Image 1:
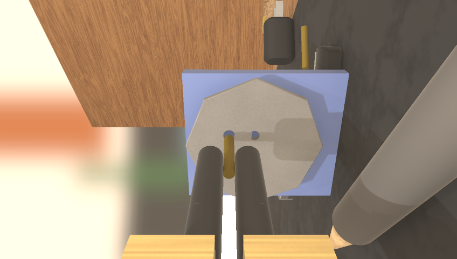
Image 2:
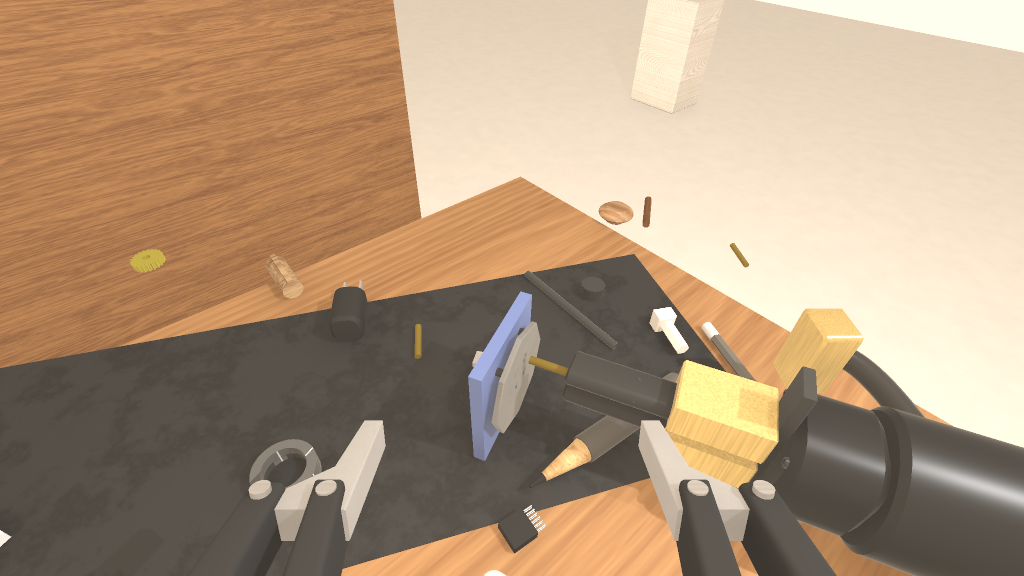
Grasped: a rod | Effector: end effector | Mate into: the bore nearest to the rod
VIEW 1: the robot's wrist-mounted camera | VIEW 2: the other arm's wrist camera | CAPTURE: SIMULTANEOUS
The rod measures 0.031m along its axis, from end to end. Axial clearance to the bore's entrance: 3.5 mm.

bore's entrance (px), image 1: [229, 135]
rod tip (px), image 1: [229, 139]
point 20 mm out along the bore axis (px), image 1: [229, 154]
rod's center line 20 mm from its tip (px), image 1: [229, 159]
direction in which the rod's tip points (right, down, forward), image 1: [0.00, -0.42, 0.91]
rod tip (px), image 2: [530, 359]
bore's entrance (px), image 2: [524, 357]
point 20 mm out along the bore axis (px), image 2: [556, 367]
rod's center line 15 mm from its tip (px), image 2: [553, 367]
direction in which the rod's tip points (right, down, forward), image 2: [-0.92, -0.28, 0.28]
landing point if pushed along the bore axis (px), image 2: [524, 357]
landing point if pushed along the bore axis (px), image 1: [229, 136]
